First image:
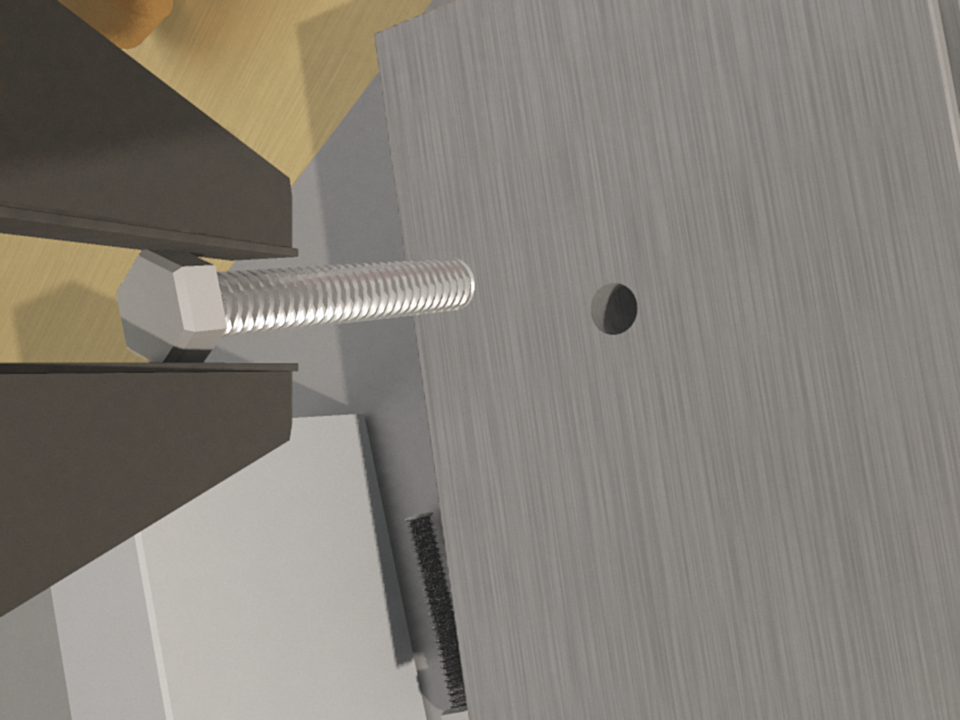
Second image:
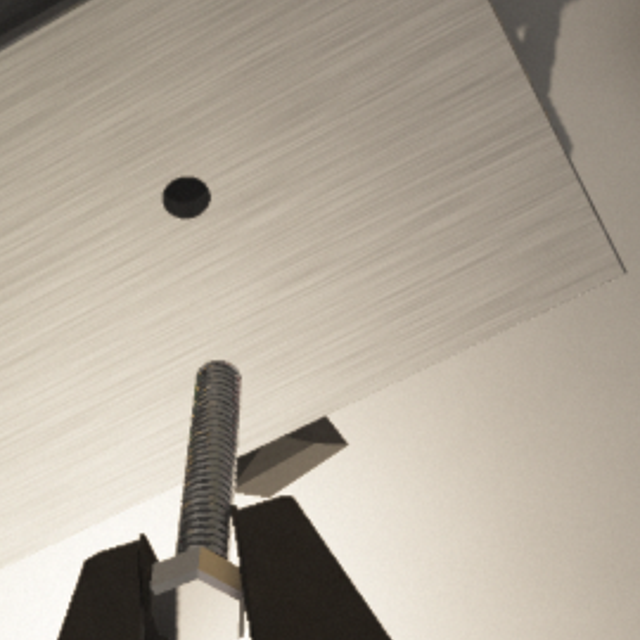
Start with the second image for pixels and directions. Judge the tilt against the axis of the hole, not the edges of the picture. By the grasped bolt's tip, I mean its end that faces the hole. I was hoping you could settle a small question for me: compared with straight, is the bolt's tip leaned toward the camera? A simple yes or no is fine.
No
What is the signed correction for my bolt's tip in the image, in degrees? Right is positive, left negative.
-7°
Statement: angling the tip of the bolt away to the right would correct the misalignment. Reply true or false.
false
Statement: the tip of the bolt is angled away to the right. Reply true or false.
true
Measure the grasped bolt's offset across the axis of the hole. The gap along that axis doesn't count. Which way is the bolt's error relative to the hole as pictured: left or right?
Right
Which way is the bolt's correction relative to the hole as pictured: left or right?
Left
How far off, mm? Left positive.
-1 mm
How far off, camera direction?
1 mm too far from the camera.
